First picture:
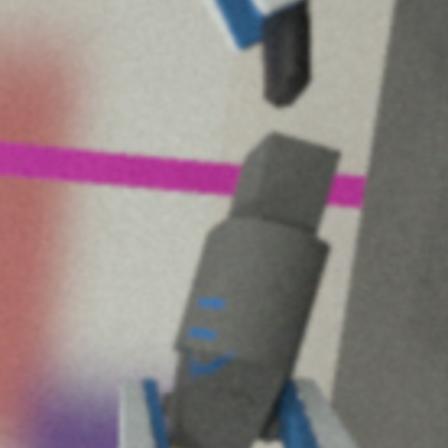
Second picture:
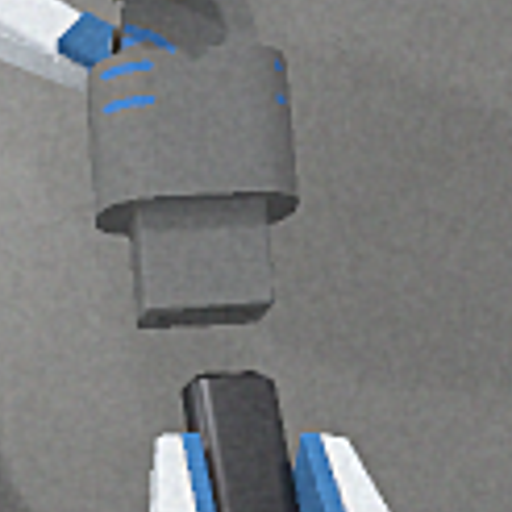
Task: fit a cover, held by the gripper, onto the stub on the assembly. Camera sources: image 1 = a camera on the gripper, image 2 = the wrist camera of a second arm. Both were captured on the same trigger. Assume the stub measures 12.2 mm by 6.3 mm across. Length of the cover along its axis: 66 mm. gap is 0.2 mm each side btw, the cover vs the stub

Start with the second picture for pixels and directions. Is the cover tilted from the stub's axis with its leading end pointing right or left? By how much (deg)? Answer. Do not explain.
Left, 5.3°
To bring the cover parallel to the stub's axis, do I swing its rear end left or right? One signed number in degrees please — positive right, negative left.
-5.3
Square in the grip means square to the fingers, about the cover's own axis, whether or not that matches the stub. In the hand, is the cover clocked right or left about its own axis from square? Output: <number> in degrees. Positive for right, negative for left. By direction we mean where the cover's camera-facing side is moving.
0.3
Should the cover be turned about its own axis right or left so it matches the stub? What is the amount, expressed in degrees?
Right, 3.9°
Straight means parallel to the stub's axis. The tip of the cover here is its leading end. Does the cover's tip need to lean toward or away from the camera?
It needs to lean toward the camera.
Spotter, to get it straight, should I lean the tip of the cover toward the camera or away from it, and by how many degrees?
Toward the camera, 16.9°
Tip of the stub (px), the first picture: (287, 99)
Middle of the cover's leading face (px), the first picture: (290, 154)
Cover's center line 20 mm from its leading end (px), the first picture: (254, 275)
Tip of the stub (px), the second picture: (225, 378)
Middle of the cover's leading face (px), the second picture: (203, 317)
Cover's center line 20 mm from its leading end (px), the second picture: (192, 174)
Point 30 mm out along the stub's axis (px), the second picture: (192, 192)
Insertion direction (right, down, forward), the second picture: [0.08, 0.90, -0.43]
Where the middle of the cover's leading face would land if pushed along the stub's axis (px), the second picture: (214, 378)
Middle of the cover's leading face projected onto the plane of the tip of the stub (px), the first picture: (289, 95)
